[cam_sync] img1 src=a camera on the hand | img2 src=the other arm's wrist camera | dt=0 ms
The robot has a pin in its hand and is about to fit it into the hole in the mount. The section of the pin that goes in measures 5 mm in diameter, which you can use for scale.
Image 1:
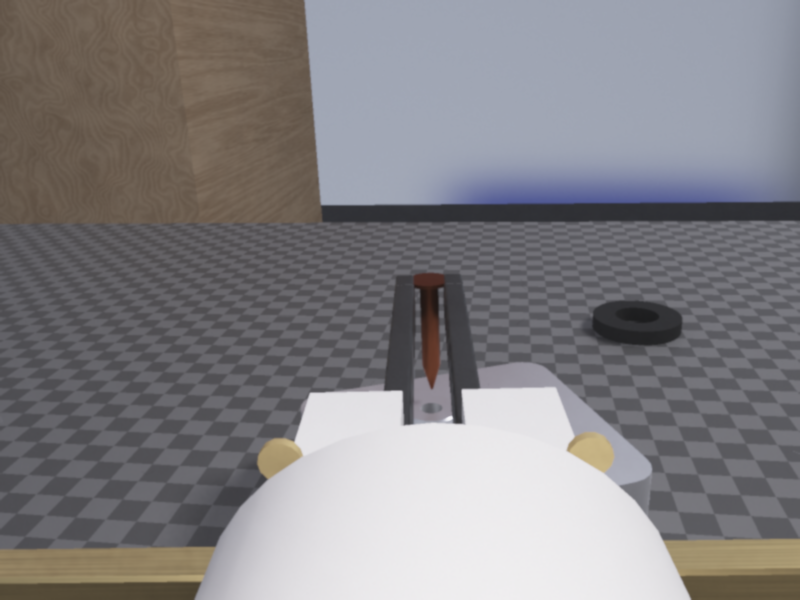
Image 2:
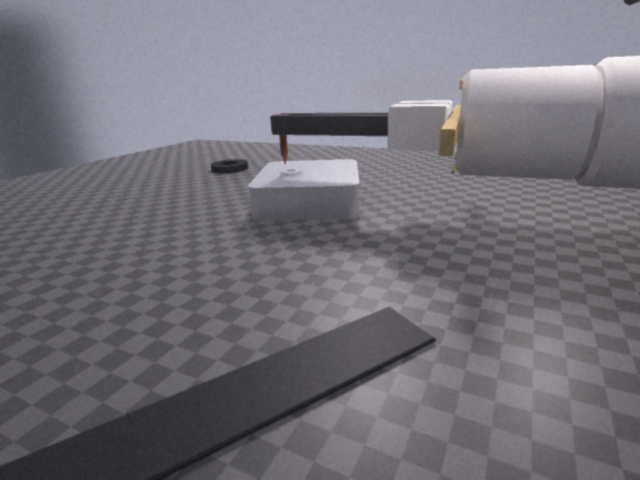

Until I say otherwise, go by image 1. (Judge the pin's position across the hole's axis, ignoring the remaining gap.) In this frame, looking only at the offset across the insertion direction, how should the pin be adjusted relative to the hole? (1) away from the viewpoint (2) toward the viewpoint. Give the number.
2
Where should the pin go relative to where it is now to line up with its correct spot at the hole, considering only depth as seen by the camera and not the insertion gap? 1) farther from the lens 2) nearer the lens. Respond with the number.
2
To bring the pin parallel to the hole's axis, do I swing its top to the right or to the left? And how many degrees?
0.0°
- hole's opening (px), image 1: [431, 408]
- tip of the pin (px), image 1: [431, 388]
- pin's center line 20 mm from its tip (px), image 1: [430, 321]
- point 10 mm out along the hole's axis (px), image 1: [430, 374]
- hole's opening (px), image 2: [291, 170]
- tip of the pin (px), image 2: [285, 164]
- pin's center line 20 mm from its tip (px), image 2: [282, 133]
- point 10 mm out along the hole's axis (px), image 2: [289, 155]
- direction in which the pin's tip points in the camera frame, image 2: [0.04, 0.92, 0.40]
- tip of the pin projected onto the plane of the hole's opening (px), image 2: [285, 170]
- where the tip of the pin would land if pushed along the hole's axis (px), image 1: [432, 400]
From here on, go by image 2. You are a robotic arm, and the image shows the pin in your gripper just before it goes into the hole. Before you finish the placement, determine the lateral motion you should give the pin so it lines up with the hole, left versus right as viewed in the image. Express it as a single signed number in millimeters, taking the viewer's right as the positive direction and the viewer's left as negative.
+3.5 mm
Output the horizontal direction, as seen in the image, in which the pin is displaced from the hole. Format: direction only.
left
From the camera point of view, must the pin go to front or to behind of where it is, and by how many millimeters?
To front, 2.0 mm
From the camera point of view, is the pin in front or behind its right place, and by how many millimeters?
Behind, 2.0 mm
